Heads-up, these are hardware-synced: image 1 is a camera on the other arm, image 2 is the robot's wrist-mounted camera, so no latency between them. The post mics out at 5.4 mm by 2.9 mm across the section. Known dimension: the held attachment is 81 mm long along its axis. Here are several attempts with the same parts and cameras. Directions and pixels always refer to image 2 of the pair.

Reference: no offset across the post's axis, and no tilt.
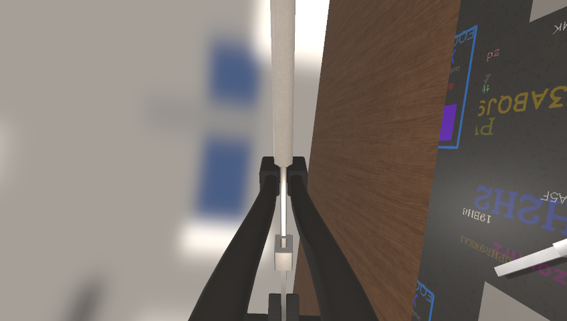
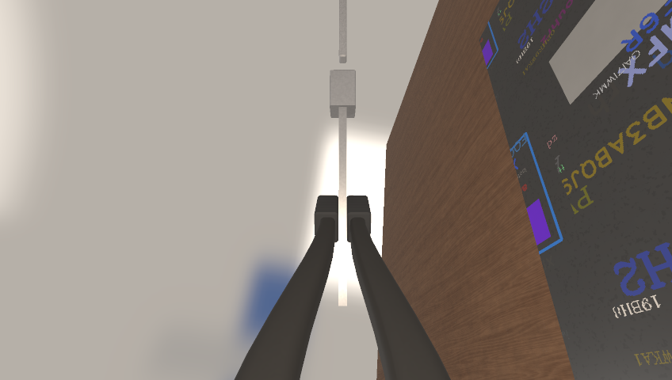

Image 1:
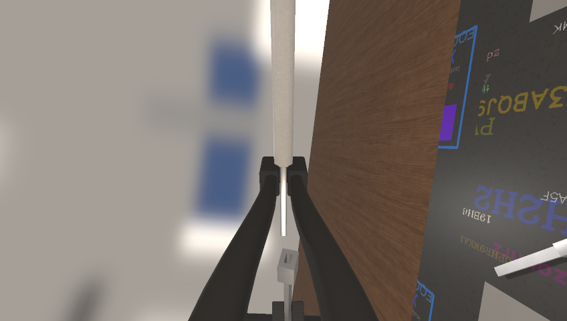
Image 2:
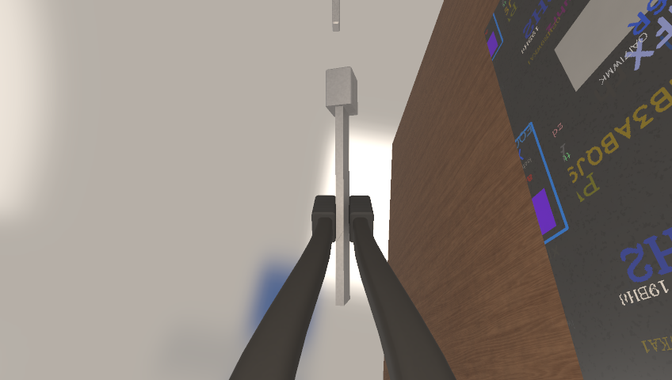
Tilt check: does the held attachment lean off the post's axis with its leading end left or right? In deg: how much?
0 deg

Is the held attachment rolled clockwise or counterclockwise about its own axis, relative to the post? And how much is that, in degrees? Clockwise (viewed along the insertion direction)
13 deg counterclockwise
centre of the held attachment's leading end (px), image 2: [342, 75]
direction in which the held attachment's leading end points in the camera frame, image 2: [0.00, -0.99, 0.10]
